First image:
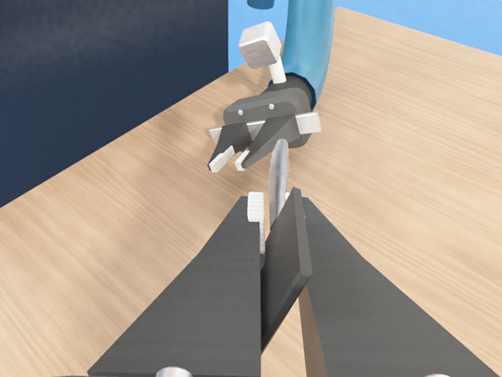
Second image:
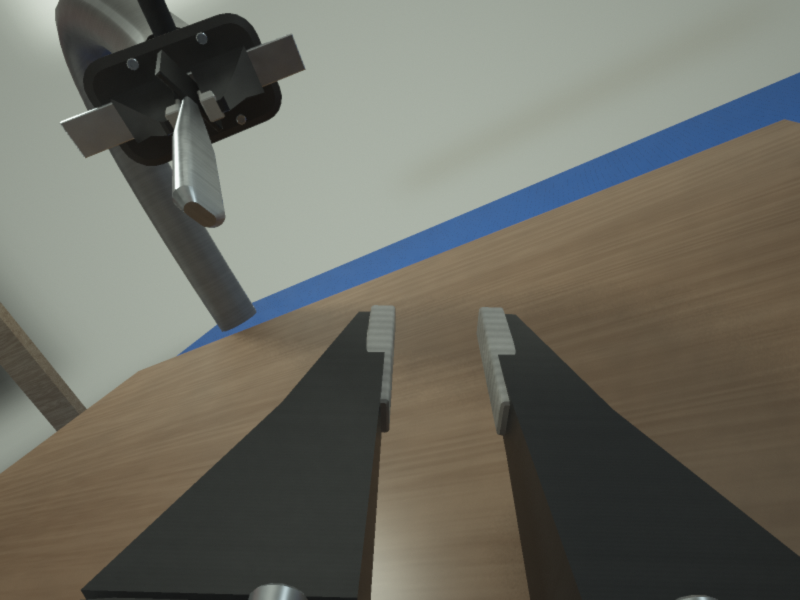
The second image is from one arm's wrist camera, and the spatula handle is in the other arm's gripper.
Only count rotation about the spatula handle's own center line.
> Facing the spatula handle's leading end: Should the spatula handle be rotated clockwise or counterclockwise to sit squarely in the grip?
clockwise
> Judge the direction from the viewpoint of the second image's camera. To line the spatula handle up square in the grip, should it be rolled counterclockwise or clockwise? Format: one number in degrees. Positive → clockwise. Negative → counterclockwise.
22
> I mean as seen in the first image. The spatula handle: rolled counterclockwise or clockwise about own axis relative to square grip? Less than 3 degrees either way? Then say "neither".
clockwise
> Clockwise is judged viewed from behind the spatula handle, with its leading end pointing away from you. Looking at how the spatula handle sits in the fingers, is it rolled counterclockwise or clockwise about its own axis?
clockwise
